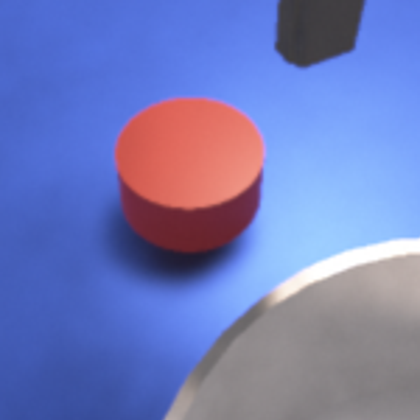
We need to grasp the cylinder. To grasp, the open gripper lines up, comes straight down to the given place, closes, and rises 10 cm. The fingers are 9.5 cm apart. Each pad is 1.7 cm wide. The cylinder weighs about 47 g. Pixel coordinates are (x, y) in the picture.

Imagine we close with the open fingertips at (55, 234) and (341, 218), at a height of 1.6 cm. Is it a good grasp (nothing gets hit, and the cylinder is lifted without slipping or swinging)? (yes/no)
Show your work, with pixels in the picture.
Way in: clear.
The fingers overlap it by 0.8 cm from their tips.
They meet a corner or a slope.
That's too steep for friction to hold.
Answer: no
